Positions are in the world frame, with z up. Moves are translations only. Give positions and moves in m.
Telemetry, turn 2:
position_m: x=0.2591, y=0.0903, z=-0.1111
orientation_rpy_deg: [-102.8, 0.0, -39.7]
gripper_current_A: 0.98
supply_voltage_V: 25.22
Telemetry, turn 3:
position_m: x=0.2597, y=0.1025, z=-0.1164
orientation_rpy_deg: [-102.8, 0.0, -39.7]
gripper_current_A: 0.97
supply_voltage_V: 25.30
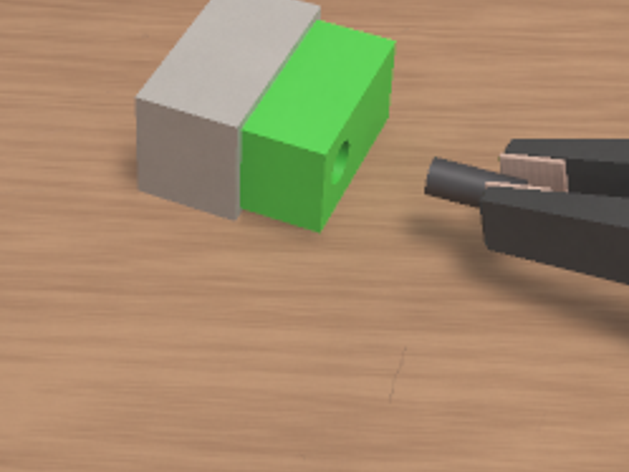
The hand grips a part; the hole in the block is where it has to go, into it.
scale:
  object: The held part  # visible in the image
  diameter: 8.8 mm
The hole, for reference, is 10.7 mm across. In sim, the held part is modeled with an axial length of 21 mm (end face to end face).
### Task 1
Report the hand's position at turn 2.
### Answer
x=0.2591, y=0.0903, z=-0.1111

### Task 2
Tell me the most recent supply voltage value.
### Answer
25.30 V

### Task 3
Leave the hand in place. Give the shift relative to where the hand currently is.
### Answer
x=0.0000, y=0.0000, z=0.0000
